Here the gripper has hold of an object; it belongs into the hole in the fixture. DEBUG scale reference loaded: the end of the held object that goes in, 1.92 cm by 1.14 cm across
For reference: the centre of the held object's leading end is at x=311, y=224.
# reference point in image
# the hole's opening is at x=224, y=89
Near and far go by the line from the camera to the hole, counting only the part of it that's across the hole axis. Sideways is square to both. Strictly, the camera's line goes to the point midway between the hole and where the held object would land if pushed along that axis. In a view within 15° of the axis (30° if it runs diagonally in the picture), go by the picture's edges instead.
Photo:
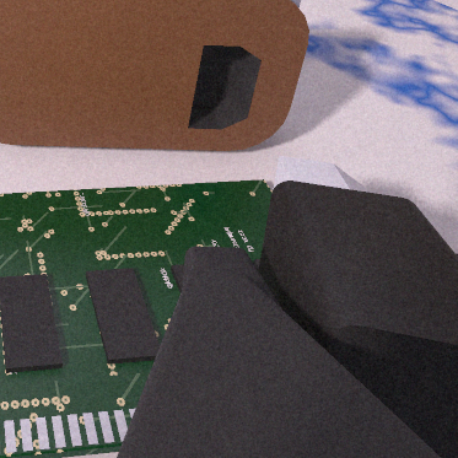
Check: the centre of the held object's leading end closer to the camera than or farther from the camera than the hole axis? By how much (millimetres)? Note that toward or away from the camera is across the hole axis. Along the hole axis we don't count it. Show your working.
Tip at x=311, y=224, hole at x=224, y=89
Gap along the axis ≈ 37.7 mm
Pushed straight in, it lands at x=226, y=79
Its miss has a component of 7.8 px closer to the camera
Scale that way ≈ 4.19 px/mm
Offset = 7.8 / 4.19 = 1.9 mm
Answer: Closer, 1.9 mm

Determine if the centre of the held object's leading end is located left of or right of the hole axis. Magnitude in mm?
Right, 1.1 mm

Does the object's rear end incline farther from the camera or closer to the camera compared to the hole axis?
Closer
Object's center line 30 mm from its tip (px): x=395, y=408
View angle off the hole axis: 37°
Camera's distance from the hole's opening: 12.4 cm
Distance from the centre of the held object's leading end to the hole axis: 2.2 mm
